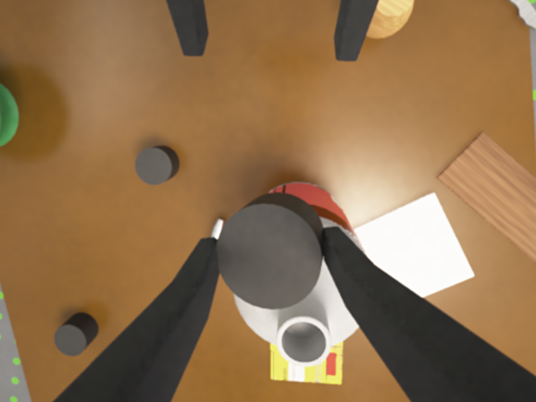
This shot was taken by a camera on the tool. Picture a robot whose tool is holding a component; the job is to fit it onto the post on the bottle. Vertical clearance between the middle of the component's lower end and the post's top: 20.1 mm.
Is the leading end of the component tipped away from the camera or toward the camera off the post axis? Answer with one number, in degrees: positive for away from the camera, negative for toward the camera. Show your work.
Leading end at (279, 236)
10 mm back along its center line: (272, 247)
If it were straight, that would be at (277, 249)
The difference has a component of 2.1 px toward the camera
At about 3.62 px/mm, that's 2.1 / 3.62 = 0.6 mm
Its back end leans asin(0.6 / 10) = 3° that way, so its leading end points away from the camera
Answer: +3
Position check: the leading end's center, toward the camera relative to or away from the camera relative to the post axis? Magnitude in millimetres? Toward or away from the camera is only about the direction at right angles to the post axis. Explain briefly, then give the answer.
Leading end at (279, 236), post at (303, 342)
Gap along the axis ≈ 20.1 mm
Pushed straight on, it lands at (281, 216)
Its miss has a component of 124.9 px toward the camera
Scale that way ≈ 2.64 px/mm
Offset = 124.9 / 2.64 = 47.3 mm
Answer: Toward, 47.3 mm
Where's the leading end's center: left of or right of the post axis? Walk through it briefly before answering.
Leading end at (279, 236), post at (303, 342)
Gap along the axis ≈ 20.1 mm
Pushed straight on, it lands at (281, 216)
Its miss has a component of 22.4 px left
Scale that way ≈ 2.82 px/mm
Offset = 22.4 / 2.82 = 7.9 mm
Answer: Left
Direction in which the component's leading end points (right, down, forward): [0.23, -0.08, 0.97]
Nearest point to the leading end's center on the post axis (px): (305, 384)
